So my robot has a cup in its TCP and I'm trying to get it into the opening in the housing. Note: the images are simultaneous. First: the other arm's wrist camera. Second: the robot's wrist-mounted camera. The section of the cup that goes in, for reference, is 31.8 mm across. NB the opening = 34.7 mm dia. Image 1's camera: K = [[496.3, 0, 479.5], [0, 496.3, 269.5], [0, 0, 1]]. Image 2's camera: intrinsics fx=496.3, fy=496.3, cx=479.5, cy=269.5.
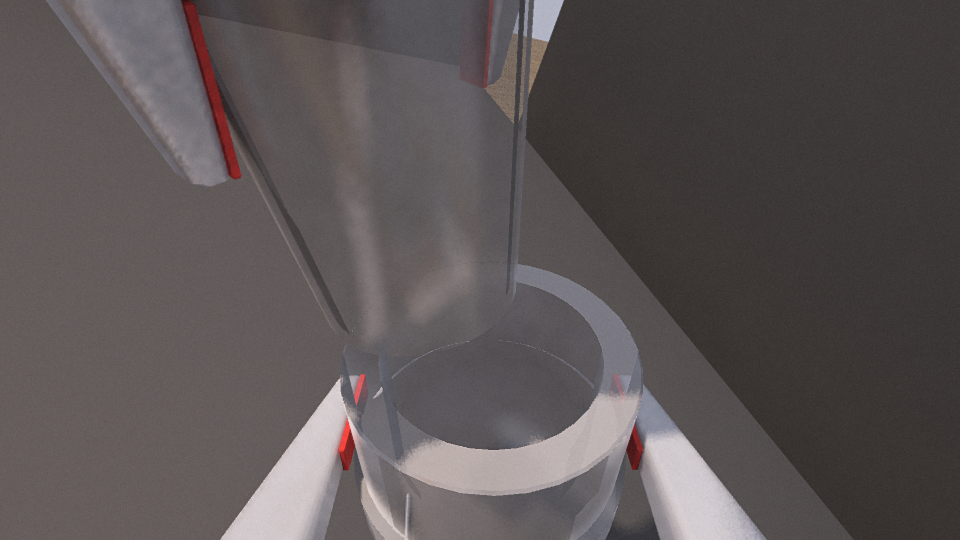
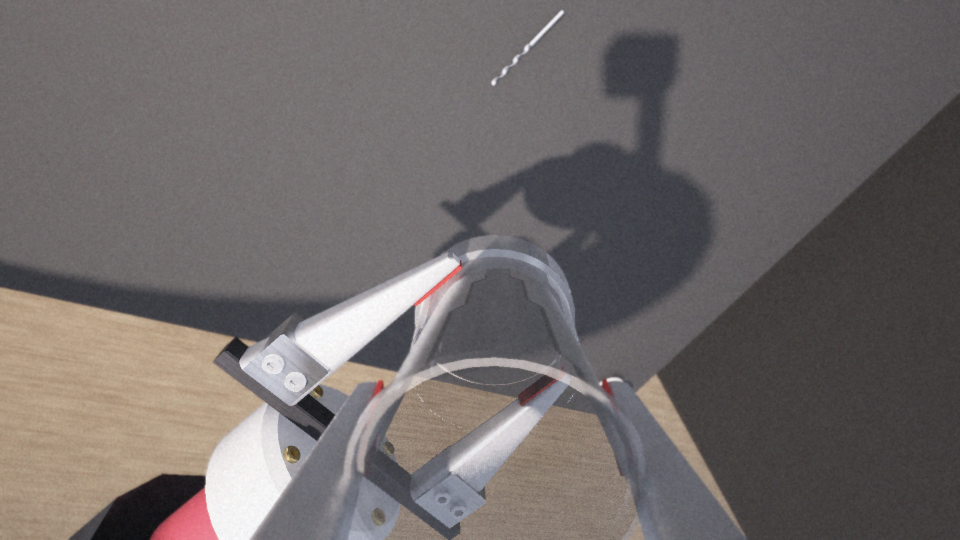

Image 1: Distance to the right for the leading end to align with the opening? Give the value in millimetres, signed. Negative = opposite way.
10.7

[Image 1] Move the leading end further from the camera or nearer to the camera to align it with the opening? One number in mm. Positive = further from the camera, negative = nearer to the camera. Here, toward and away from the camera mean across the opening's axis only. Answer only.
-11.1

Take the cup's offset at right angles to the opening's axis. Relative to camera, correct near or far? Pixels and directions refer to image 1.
Near

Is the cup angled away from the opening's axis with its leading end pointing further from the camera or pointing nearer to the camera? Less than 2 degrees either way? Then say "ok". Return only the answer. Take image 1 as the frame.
nearer
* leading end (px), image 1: [421, 288]
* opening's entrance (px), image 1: [490, 349]
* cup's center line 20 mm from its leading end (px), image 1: [399, 179]
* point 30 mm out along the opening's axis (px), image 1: [494, 176]
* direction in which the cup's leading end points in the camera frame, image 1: [0.10, 0.81, 0.58]
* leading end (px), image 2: [497, 328]
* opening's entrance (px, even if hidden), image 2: [495, 369]
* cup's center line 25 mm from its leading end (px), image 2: [496, 387]
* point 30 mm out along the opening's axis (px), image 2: [496, 458]
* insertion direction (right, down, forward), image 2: [0.02, -0.45, 0.89]
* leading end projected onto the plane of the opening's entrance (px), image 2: [497, 320]
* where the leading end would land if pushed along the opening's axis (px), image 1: [423, 305]

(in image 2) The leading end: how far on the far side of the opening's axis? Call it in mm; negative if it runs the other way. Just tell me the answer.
-15.4

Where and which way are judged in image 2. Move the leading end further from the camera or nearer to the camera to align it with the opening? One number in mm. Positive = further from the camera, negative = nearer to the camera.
15.4
